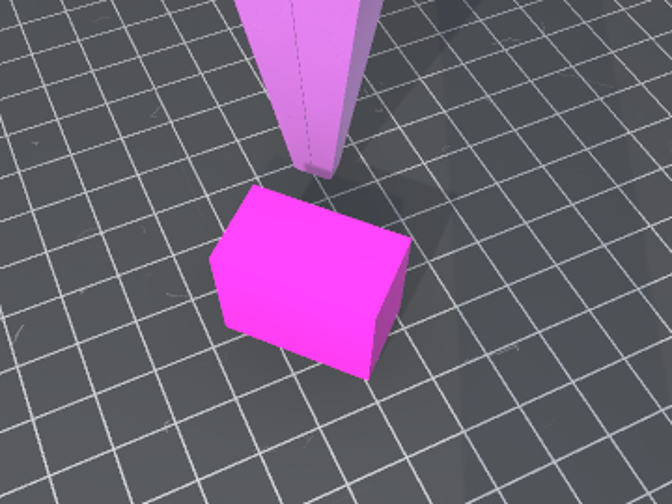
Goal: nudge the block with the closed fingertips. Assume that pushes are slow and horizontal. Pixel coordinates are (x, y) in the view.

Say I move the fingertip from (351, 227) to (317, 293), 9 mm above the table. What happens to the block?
It slides along with almost no turn.
